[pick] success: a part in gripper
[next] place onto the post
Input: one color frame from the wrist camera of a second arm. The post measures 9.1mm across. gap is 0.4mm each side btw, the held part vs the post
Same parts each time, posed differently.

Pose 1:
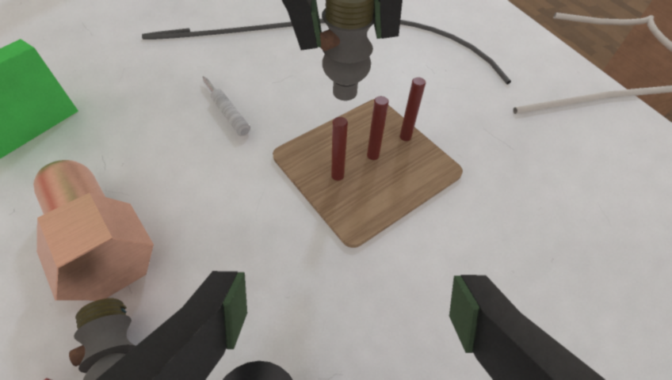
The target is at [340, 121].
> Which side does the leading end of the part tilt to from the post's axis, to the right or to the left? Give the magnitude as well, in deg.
0°
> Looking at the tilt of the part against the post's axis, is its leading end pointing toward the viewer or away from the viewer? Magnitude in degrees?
0°
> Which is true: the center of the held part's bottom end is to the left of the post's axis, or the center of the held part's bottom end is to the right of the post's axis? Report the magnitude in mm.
Right, 1.9 mm
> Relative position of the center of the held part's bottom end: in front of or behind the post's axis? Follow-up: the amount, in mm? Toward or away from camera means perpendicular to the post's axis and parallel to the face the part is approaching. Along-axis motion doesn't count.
Behind, 0.9 mm
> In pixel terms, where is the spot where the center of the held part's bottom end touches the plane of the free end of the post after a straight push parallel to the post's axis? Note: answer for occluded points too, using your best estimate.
[343, 120]

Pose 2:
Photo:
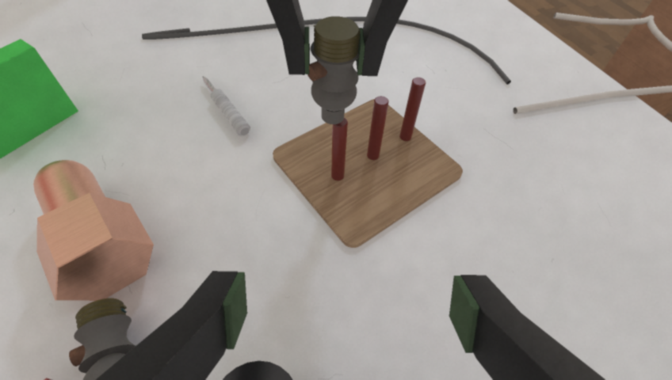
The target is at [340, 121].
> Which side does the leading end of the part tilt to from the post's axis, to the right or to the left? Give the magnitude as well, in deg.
Left, 1°
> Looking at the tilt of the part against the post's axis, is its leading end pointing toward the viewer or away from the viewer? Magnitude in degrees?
0°
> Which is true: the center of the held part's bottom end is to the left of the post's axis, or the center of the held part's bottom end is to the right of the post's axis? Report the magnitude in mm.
Left, 4.4 mm
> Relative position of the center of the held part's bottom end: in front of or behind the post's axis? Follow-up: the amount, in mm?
In front, 0.4 mm
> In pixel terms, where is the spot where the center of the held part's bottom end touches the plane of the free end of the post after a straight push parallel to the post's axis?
[332, 121]

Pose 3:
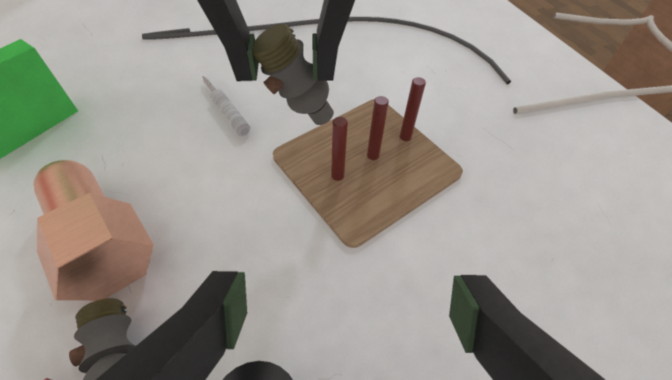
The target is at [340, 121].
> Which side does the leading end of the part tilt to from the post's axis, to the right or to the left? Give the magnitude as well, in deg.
Right, 28°
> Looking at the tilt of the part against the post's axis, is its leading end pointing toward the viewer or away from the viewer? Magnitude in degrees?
0°
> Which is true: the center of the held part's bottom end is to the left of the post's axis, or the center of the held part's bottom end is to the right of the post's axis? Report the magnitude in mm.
Left, 9.5 mm
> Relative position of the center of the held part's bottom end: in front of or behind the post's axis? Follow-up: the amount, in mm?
In front, 0.7 mm
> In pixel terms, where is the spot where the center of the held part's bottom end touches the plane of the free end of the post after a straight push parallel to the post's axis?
[323, 121]

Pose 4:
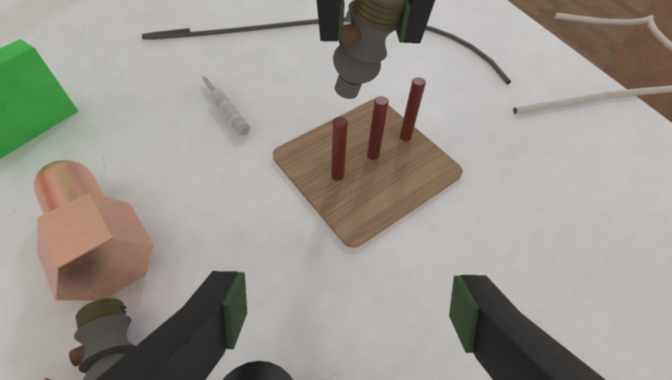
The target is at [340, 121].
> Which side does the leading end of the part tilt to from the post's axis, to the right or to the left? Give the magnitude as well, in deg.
Left, 14°
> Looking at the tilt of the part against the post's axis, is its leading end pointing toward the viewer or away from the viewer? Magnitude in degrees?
Toward, 2°
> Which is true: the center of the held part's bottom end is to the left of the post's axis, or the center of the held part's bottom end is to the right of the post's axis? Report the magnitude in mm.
Right, 2.5 mm
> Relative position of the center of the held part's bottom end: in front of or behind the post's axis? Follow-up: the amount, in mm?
Behind, 0.3 mm
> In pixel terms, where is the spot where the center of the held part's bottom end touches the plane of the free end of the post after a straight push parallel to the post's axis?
[344, 121]

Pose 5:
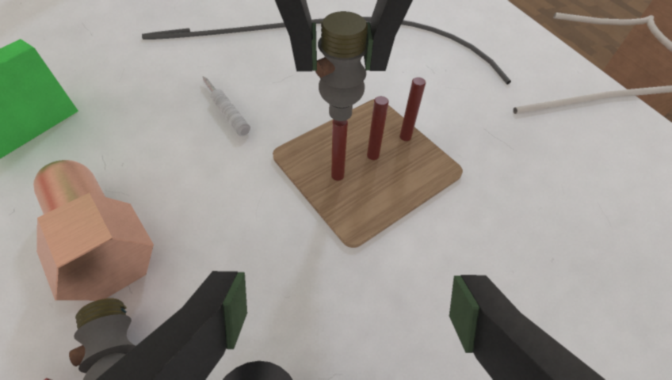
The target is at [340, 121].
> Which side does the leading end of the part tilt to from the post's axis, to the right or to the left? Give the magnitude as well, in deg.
0°
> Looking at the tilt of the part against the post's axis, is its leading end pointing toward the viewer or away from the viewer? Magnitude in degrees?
0°
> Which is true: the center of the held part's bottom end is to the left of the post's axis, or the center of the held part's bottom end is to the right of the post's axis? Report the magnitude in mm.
0.0 mm
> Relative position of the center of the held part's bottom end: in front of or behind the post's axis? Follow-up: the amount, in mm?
0.0 mm
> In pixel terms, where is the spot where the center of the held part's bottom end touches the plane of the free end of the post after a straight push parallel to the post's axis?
[340, 121]

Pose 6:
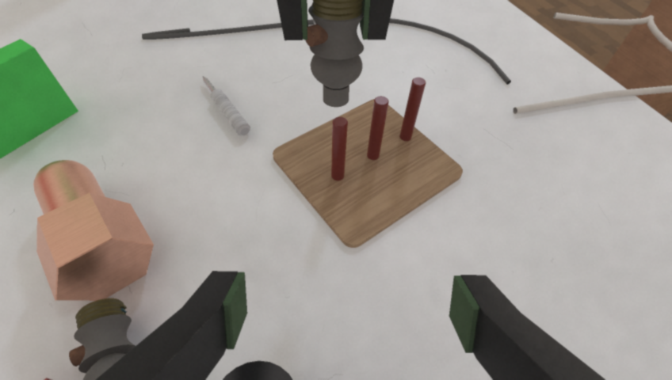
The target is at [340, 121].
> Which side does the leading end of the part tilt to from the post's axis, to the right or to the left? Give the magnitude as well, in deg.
Right, 1°
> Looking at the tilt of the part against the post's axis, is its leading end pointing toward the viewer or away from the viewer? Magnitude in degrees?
Toward, 9°
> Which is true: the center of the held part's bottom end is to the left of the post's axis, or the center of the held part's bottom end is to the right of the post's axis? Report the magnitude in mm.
Left, 2.7 mm
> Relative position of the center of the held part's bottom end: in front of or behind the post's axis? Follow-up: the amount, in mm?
In front, 12.8 mm
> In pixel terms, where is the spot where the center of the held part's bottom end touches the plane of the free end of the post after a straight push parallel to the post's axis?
[334, 137]

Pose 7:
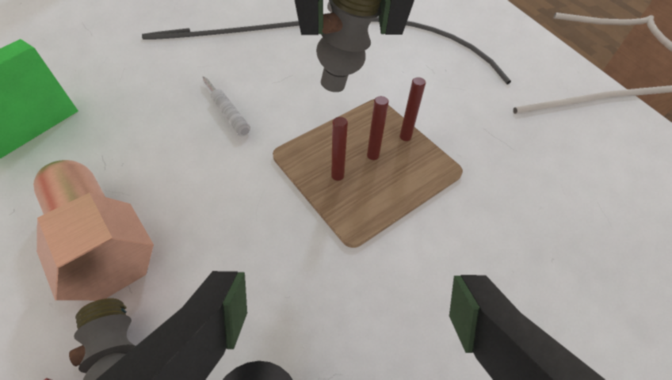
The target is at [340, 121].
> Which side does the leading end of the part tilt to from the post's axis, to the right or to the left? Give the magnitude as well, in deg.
Left, 12°
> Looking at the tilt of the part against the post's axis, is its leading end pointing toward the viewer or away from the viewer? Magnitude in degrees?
Toward, 3°
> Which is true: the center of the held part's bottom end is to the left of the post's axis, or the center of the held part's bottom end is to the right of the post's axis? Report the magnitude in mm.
Left, 4.8 mm
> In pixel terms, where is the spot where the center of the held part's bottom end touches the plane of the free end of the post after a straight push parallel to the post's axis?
[331, 121]
